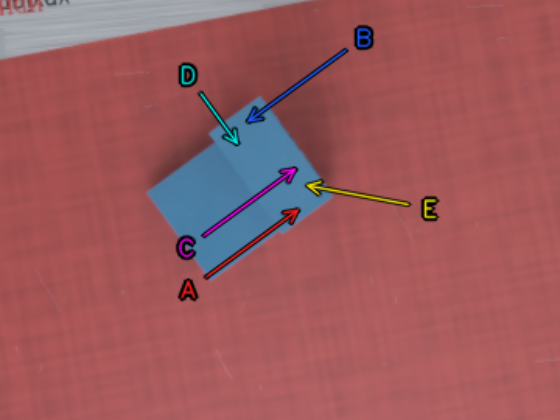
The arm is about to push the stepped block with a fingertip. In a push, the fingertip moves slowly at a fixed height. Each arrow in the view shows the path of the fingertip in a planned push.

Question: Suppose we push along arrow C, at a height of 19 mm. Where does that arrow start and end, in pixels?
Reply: From (203, 235) to (294, 169)

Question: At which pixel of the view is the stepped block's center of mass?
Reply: (260, 176)

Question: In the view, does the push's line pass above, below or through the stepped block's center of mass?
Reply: Below it

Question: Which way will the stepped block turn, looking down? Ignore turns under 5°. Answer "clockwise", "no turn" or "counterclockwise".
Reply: counterclockwise
